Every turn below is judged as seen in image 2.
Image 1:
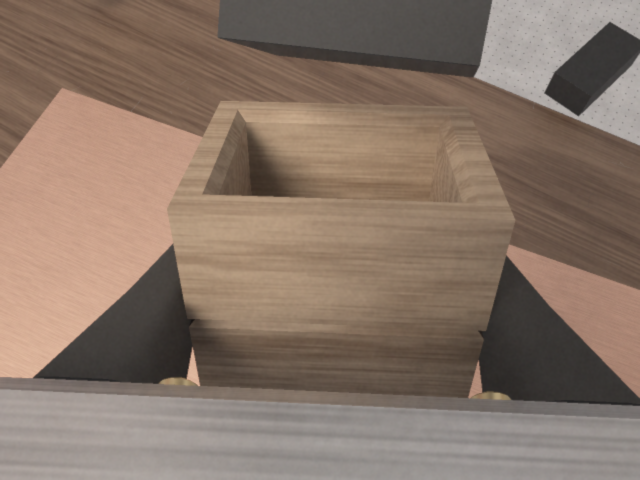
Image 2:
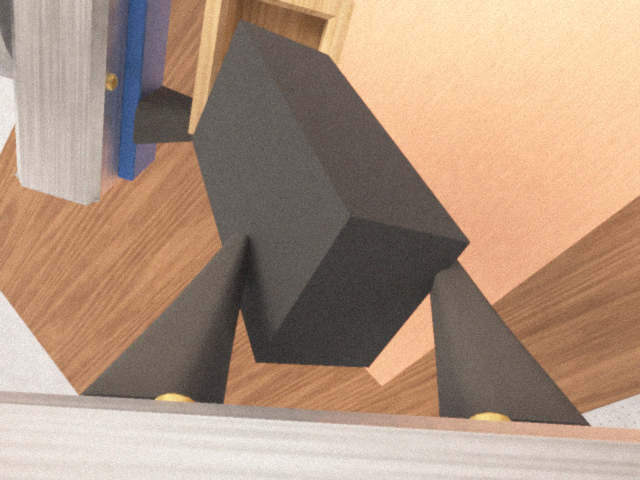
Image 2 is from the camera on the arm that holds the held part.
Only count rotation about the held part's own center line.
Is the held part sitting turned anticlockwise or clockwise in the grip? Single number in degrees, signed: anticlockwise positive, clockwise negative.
-28

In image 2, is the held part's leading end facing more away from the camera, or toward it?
Away
